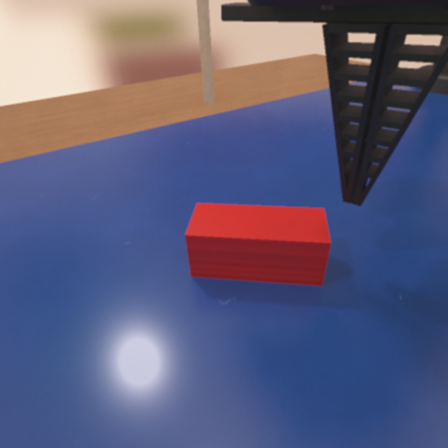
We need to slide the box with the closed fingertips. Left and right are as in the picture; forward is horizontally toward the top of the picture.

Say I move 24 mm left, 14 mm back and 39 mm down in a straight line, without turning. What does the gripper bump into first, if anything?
The box
